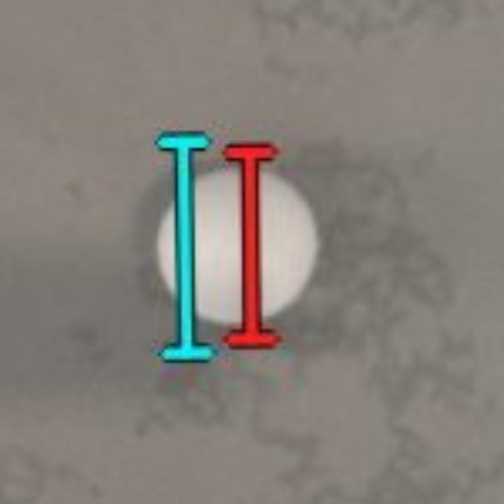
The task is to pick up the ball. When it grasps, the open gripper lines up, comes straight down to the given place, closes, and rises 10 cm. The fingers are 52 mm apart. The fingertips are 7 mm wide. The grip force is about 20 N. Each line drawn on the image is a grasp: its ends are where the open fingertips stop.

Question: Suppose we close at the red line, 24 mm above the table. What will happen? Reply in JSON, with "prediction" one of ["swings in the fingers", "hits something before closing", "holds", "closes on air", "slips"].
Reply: {"prediction": "holds"}
